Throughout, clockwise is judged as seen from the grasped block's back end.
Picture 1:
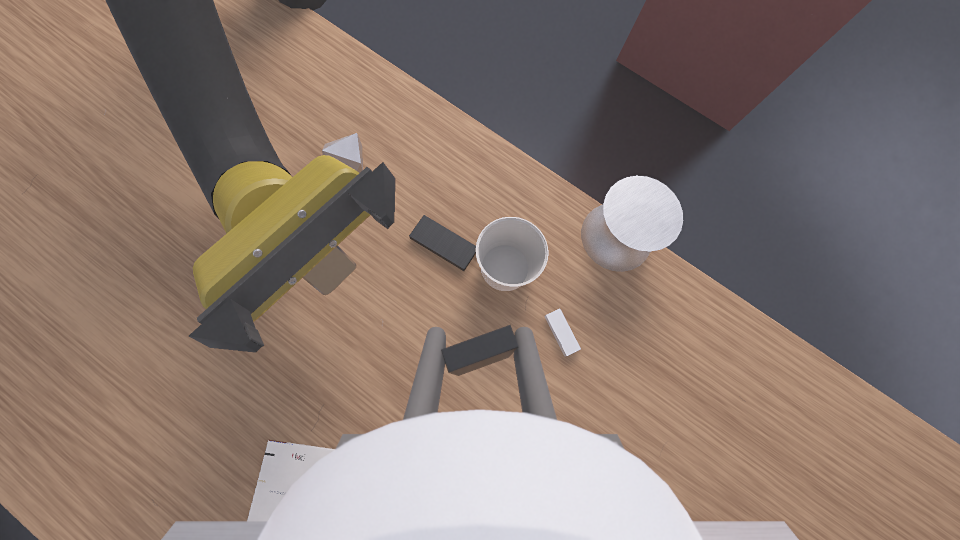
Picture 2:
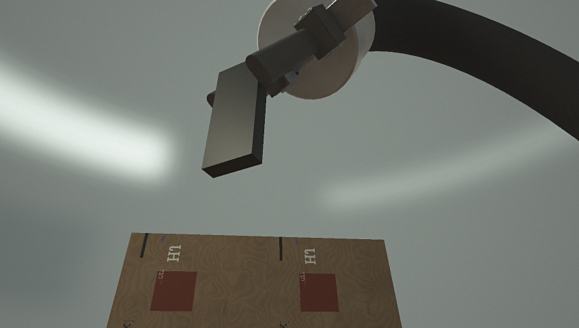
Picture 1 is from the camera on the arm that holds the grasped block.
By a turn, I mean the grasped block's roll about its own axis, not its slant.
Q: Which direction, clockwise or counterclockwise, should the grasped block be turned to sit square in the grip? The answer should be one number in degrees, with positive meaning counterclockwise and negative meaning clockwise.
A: -20
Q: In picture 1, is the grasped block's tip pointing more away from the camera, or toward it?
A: Away
